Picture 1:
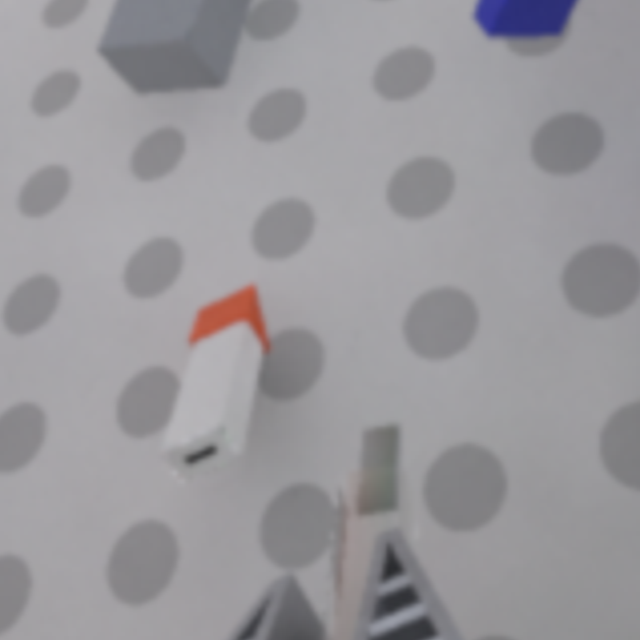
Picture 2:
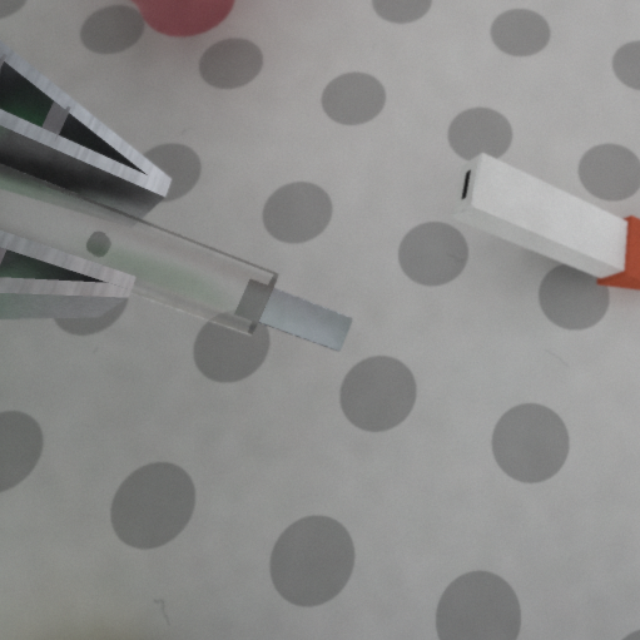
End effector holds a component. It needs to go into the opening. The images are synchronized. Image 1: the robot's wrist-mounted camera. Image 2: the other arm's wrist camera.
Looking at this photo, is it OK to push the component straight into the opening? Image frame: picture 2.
No. Tilt the component's rear end 4° down in the image and 7° closer to the camera, pivoting on its tip. Roll it 13° counterclockwise, as seen from its rear end. Move the component 30 mm up in the image and 13 mm farther from the camera. Then push it straight in.
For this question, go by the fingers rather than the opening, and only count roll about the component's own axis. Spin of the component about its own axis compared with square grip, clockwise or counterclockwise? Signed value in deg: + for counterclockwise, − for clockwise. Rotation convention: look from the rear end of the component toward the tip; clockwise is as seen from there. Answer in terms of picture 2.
-12
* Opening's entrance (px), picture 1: (200, 455)
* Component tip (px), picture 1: (382, 429)
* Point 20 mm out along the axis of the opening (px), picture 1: (179, 535)
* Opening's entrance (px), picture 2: (466, 184)
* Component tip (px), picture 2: (345, 334)
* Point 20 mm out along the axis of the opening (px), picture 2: (365, 140)
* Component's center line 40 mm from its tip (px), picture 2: (56, 227)
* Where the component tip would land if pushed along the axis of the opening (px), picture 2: (435, 359)
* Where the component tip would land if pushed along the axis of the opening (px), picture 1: (380, 374)
